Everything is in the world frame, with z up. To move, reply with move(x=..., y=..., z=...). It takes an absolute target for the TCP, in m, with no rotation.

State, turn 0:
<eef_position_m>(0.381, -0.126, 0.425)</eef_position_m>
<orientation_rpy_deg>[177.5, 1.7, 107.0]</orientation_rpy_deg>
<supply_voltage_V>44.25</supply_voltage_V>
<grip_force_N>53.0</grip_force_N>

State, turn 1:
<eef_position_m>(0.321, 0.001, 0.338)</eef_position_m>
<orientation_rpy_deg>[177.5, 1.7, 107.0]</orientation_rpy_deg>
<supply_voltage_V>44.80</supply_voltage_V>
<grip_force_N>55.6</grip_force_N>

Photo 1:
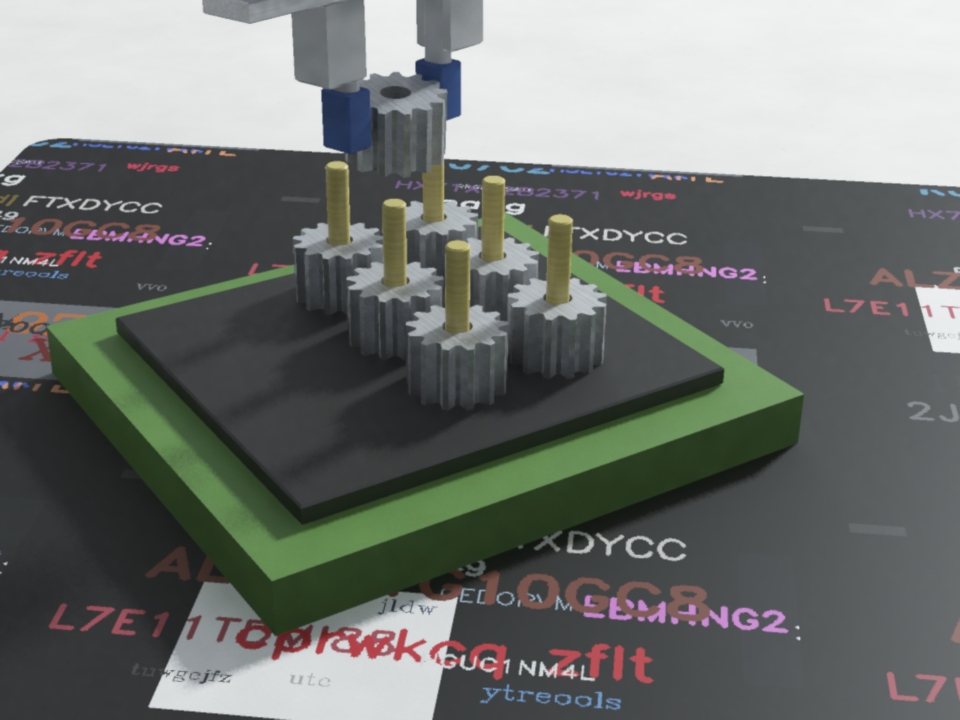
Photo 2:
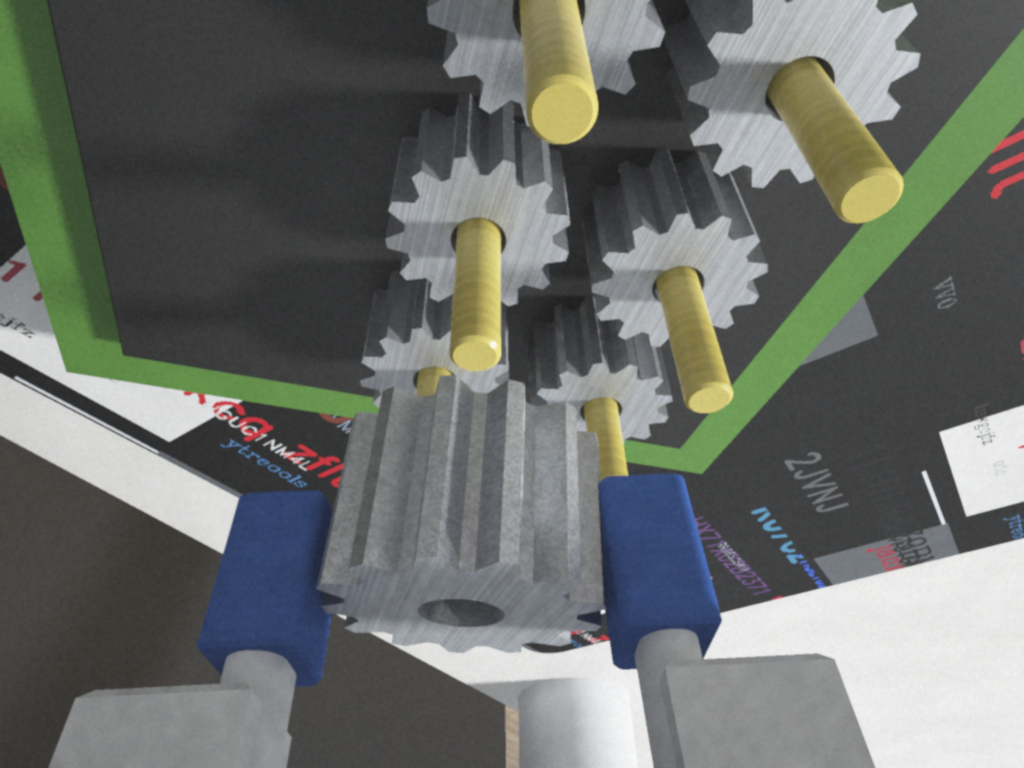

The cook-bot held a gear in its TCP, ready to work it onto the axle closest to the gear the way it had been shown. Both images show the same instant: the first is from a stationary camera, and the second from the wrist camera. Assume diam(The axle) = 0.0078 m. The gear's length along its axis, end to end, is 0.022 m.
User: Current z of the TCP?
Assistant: 0.338 m
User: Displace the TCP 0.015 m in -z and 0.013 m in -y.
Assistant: move(x=0.321, y=-0.012, z=0.323)
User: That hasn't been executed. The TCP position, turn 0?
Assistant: (0.381, -0.126, 0.425)
